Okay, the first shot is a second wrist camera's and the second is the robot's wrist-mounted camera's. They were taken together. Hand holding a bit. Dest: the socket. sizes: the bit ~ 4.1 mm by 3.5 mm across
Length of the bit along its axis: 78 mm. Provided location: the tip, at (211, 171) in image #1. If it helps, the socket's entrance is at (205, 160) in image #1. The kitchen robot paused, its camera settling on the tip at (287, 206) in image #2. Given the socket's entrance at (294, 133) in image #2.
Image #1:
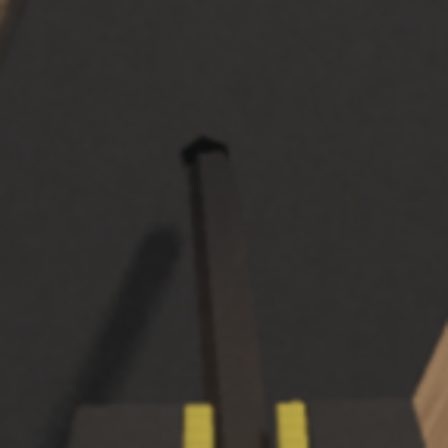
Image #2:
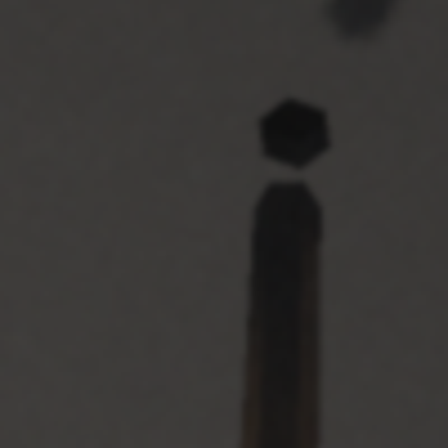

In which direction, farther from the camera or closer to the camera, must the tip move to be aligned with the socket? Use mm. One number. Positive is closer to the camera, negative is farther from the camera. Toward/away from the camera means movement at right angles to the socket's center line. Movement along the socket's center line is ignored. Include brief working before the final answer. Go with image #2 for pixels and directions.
Image #2: tip at (287, 206), socket at (294, 133)
Image #1: tip at (211, 171), socket at (205, 160)
Let g be the gap along the axis, d the offset away from image #2's camera, and s the offset to the right in image #2
s ≈ -0.6 mm
In image #2 it looks 4.3 mm out along the axis: 0.36 g + 0.93 d = 4.3
In image #1 it looks 0.9 mm out along the axis: 0.36 g - 0.93 d + 0.03 s = 0.9
Solving: g = 7.2 mm, d = 1.8 mm
So: +1.8

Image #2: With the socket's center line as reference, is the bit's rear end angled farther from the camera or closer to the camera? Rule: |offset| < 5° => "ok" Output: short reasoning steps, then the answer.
If it were straight, the bit would be seen about 22° from end-on
It's seen about 23° from end-on
Its rear end leans 23 - 22 = 1° farther from the camera, so its tip points closer to the camera
So: ok

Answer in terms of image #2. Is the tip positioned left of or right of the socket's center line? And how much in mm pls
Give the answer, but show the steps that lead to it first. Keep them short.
Tip at (287, 206), socket at (294, 133)
Gap along the axis ≈ 7.3 mm
Pushed straight in, it lands at (285, 161)
Its miss has a component of 9.7 px left
Scale that way ≈ 16.35 px/mm
Offset = 9.7 / 16.35 = 0.6 mm
So: 0.6 mm left

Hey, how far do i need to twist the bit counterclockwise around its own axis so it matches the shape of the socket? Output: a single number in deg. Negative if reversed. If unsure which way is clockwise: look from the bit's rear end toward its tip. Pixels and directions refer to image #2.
-23
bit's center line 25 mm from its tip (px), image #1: (222, 282)
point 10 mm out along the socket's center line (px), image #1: (205, 203)
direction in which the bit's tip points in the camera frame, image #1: [-0.01, -0.28, 0.96]
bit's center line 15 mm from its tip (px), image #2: (284, 313)
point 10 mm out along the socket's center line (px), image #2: (297, 194)
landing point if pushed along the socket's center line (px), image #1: (211, 141)

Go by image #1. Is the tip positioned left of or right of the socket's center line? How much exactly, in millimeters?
0.5 mm right

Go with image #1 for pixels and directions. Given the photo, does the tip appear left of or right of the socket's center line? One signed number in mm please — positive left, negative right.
-0.5
